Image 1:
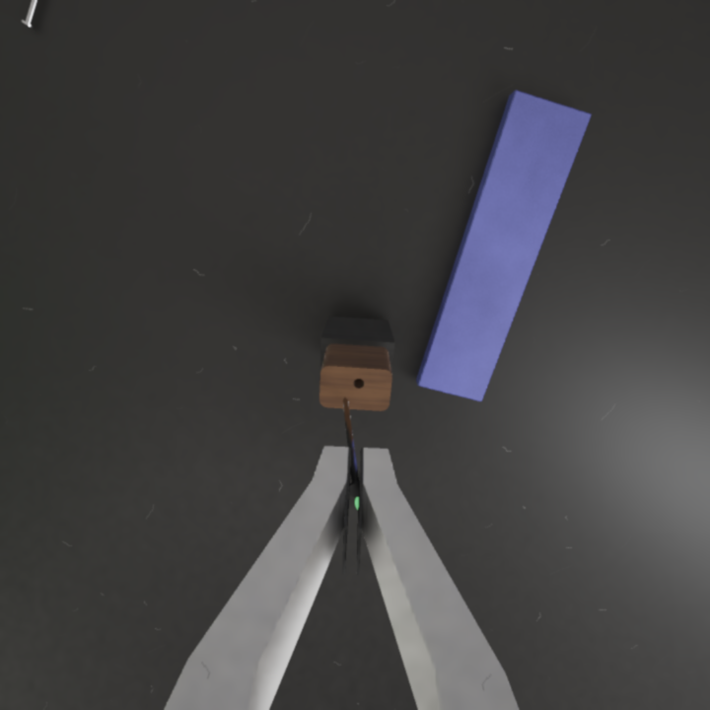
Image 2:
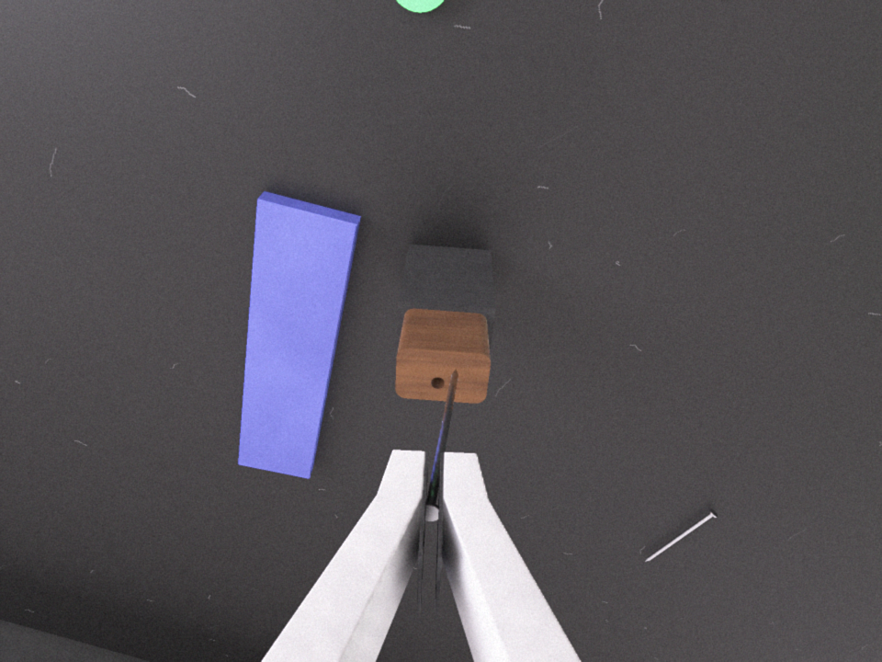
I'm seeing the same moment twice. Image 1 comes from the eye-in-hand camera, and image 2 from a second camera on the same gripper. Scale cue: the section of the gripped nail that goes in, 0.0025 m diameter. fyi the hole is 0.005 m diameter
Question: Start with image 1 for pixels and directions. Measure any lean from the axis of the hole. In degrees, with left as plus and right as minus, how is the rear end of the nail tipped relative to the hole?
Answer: -6°

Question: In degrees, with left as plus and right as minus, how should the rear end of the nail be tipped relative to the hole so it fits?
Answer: +6°

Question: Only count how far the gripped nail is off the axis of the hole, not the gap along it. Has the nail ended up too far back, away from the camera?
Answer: Yes

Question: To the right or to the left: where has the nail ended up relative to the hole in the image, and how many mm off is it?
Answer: To the left, 6.0 mm

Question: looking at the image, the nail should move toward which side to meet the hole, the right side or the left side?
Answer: the right side
